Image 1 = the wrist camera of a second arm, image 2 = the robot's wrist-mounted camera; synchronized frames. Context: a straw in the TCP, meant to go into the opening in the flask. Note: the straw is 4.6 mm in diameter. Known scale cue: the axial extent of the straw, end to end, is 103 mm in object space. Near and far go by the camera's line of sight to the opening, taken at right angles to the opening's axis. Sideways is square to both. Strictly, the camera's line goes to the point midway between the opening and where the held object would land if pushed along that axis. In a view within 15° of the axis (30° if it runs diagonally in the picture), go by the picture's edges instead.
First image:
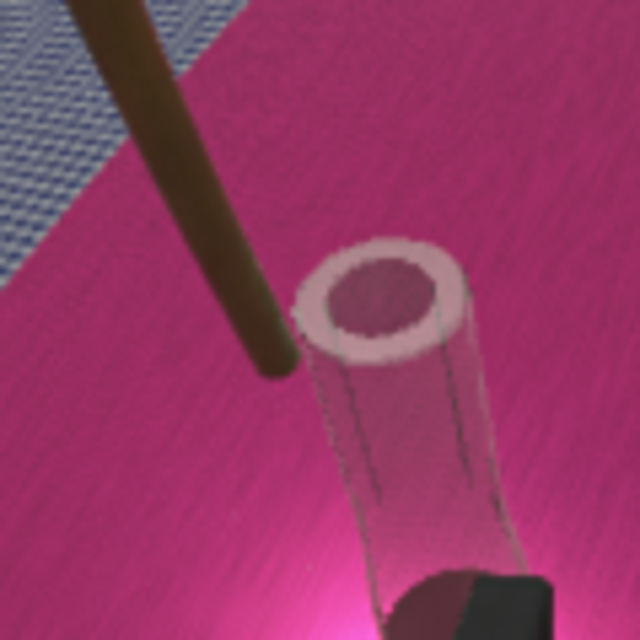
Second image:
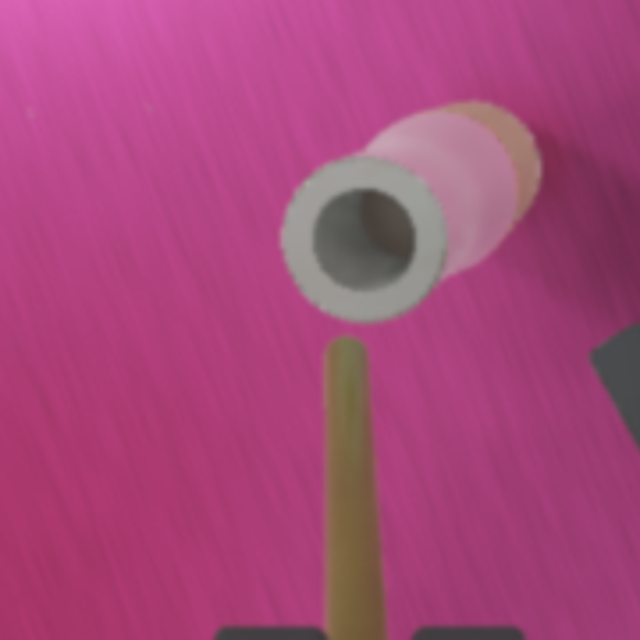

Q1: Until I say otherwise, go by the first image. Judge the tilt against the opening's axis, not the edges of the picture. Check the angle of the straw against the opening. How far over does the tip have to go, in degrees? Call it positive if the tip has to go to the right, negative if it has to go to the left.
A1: -4.2°
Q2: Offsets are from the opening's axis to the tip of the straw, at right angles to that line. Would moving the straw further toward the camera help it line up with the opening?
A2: No
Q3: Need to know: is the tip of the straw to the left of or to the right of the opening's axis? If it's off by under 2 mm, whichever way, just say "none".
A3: Left
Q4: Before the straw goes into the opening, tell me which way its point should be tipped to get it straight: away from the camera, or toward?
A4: Toward
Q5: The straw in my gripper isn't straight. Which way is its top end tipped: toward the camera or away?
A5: Toward the camera.
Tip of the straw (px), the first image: [276, 357]
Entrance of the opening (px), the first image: [380, 296]
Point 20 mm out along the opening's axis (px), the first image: [345, 127]
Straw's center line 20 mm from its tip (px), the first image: [216, 241]
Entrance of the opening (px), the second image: [364, 240]
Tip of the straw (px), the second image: [346, 357]
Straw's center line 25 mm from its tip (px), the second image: [350, 461]
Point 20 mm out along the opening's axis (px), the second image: [328, 263]
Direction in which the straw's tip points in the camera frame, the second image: [-0.03, -0.28, 0.96]
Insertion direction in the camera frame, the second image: [0.16, -0.07, 0.98]
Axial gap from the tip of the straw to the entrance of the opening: 0.7 mm
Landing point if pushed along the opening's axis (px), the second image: [347, 355]
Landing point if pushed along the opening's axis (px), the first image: [278, 363]
